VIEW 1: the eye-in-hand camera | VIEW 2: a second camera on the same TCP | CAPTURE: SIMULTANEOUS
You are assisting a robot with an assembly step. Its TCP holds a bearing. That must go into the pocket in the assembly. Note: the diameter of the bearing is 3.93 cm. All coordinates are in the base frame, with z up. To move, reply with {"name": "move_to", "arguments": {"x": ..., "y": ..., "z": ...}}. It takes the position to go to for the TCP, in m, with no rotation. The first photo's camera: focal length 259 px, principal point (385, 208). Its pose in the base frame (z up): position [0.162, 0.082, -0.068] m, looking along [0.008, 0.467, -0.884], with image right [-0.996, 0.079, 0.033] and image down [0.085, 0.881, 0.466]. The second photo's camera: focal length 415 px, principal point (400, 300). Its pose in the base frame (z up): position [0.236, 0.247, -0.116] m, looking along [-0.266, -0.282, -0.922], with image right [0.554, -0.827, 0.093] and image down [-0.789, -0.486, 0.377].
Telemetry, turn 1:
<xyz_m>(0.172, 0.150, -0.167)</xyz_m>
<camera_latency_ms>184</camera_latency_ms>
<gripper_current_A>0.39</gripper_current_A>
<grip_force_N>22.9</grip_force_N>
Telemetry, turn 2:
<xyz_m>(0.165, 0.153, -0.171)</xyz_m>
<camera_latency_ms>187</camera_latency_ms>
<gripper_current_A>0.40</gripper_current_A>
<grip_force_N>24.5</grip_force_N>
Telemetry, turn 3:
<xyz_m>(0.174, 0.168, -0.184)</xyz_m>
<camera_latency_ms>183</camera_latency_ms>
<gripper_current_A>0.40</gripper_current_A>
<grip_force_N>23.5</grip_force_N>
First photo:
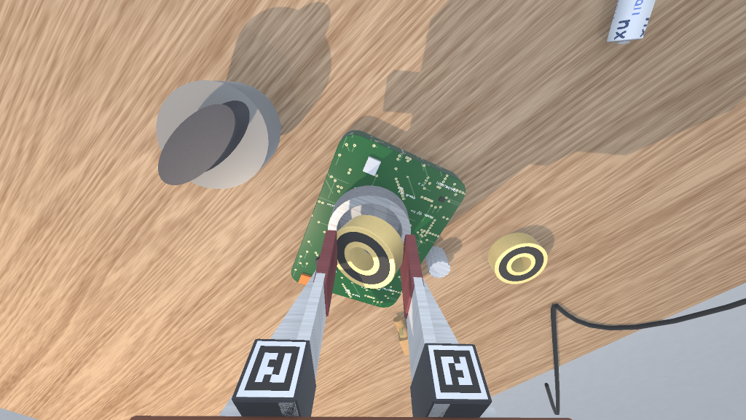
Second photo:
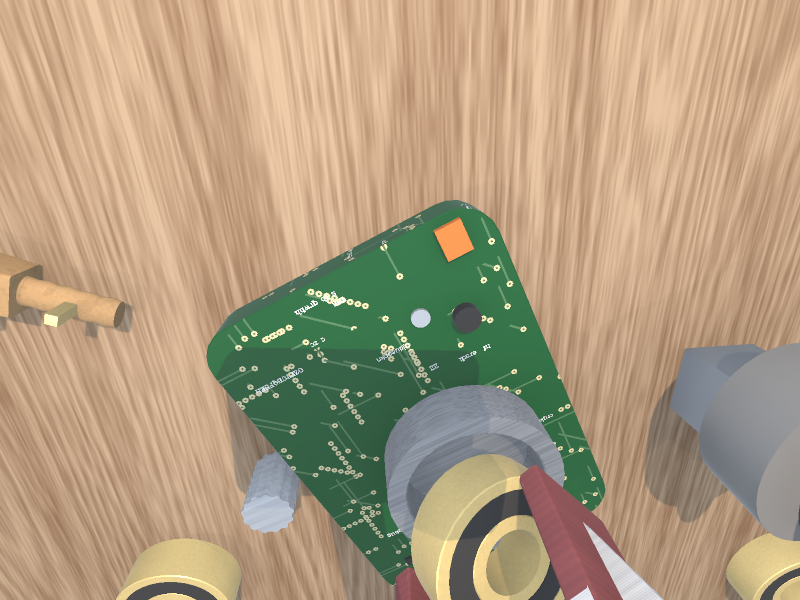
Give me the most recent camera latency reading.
183 ms

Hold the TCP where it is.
{"name": "move_to", "arguments": {"x": 0.174, "y": 0.168, "z": -0.184}}

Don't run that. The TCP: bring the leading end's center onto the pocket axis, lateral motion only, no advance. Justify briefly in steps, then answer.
Now at (0.174, 0.168, -0.184)
Move by (0.002, -0.001, 0.000)
x: 0.174 + 0.002 = 0.176
y: 0.168 - 0.001 = 0.167
z: -0.184 + 0.000 = -0.184
Answer: {"name": "move_to", "arguments": {"x": 0.176, "y": 0.167, "z": -0.184}}
